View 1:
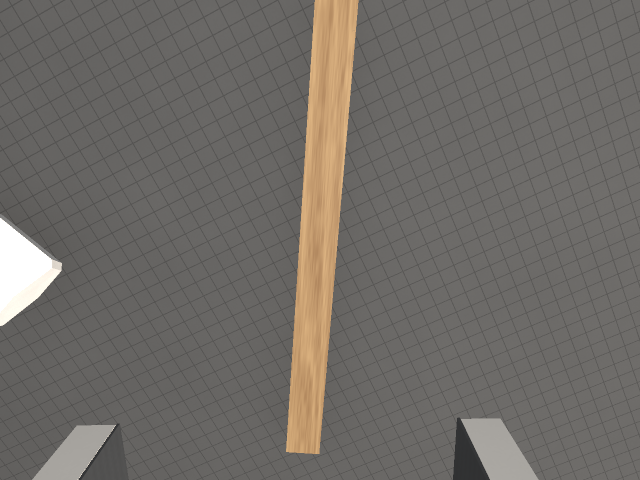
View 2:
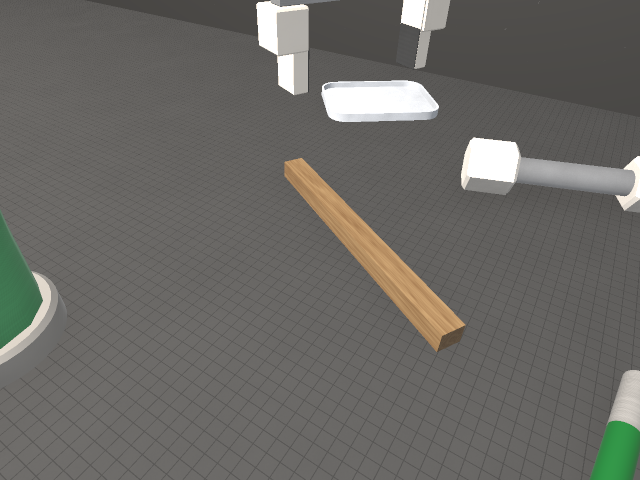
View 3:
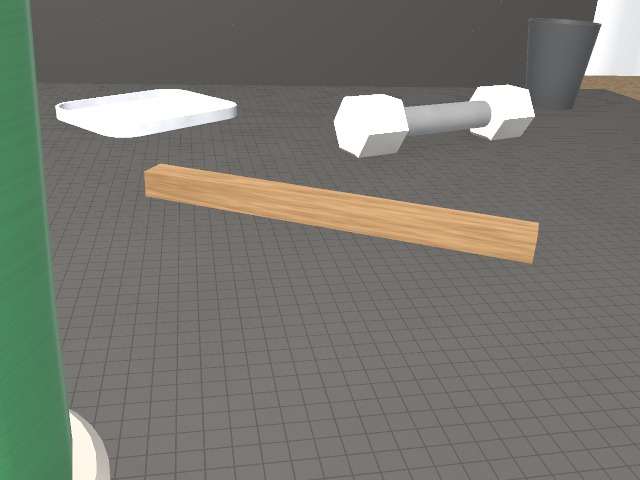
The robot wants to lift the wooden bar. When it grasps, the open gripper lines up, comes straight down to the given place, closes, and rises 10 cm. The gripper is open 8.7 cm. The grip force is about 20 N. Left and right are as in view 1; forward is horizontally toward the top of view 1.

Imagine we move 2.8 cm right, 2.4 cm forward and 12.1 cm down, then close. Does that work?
Yes.
